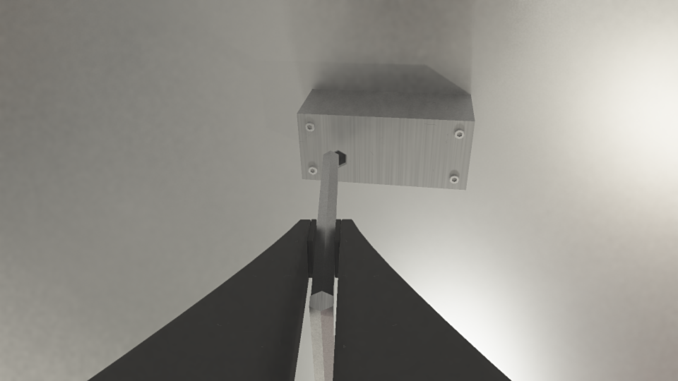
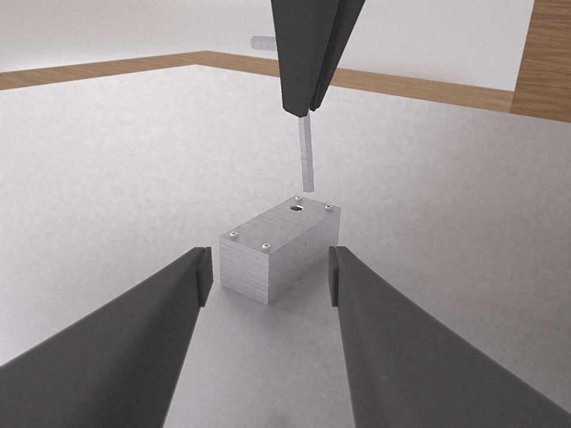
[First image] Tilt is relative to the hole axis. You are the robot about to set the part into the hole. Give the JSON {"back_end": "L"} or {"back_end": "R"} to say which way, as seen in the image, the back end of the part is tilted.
{"back_end": "R"}
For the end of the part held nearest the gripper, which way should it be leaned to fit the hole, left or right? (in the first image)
left
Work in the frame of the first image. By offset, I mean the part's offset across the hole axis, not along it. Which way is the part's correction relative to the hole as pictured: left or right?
Right
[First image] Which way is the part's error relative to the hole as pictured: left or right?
Left
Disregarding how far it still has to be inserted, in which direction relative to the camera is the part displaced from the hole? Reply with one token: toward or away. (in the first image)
toward
